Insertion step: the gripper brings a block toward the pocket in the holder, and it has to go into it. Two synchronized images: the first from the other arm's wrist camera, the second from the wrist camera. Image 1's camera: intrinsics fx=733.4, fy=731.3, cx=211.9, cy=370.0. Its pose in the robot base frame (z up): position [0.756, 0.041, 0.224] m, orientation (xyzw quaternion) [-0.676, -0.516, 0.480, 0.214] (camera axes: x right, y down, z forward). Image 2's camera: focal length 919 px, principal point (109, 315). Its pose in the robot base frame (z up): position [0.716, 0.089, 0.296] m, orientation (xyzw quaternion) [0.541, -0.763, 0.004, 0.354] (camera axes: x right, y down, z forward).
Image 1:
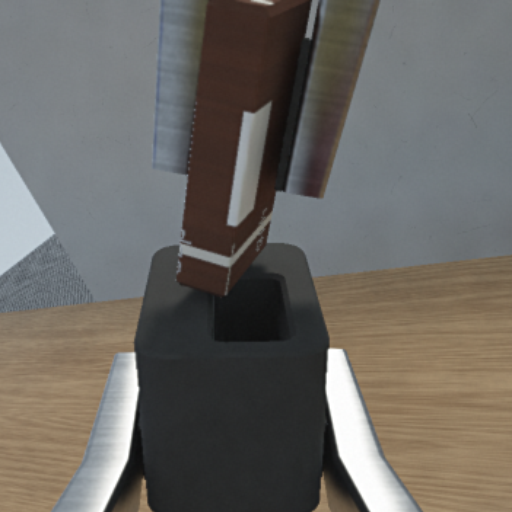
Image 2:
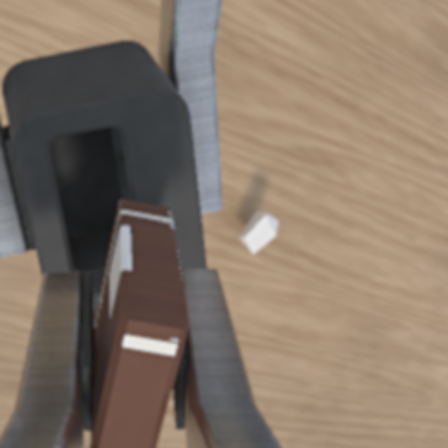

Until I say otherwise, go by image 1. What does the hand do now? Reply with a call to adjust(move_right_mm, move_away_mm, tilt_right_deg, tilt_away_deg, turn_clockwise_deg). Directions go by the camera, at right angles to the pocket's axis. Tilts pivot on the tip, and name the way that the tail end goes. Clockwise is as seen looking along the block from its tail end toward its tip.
adjust(4.1, -10.2, -9, 6, -21)
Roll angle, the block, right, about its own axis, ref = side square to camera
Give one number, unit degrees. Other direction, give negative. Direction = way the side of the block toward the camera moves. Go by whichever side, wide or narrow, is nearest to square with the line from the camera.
-17
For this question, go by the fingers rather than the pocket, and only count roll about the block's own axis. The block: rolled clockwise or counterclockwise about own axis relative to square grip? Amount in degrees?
Clockwise, 13°
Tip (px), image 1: (222, 266)
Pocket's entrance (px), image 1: (249, 304)
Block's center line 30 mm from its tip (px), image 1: (251, 77)
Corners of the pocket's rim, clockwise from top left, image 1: (213, 275), (279, 274), (292, 338), (212, 339)
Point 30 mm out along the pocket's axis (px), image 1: (249, 97)
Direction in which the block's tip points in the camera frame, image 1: [-0.13, 0.80, 0.58]
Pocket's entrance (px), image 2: (96, 204)
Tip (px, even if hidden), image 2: (132, 261)
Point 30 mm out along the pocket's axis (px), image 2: (131, 299)
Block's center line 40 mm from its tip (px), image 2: (138, 389)
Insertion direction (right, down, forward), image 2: [-0.16, -0.51, 0.84]
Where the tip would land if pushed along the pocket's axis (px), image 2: (129, 255)
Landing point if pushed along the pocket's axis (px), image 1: (223, 278)
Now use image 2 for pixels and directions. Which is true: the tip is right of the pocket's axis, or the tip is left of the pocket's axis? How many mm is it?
Right, 2 mm
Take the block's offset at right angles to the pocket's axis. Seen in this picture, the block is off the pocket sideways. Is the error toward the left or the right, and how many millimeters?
Toward the right, 2 mm
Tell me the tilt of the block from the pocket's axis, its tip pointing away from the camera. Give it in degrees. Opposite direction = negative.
8
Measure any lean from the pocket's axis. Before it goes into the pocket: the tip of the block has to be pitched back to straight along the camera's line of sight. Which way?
Toward the lens
